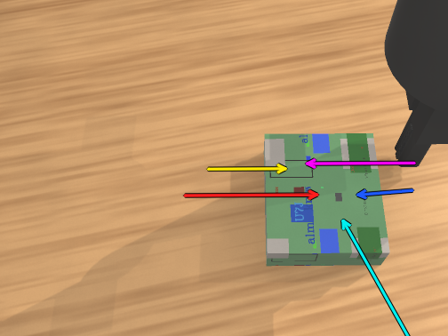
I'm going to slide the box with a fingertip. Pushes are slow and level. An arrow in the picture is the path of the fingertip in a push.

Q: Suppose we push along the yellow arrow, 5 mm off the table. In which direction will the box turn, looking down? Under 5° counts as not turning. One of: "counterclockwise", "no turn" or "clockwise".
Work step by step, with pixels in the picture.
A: The push goes from [208, 169] to [285, 168].
In the picture, it goes mostly right.
The center of mass is at [321, 197]. Projected to the push's height, it's at [319, 202].
The push's line passes above the center of mass.
Pushing right, above the center of mass, turns it clockwise.
Answer: clockwise
